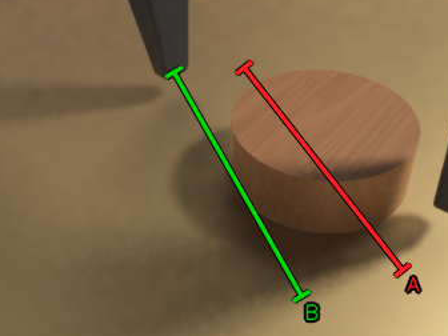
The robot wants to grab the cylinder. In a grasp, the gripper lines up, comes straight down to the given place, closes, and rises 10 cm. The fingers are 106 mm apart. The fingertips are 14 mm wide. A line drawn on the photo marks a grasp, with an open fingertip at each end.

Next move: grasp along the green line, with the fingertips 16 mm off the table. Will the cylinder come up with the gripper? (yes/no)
no
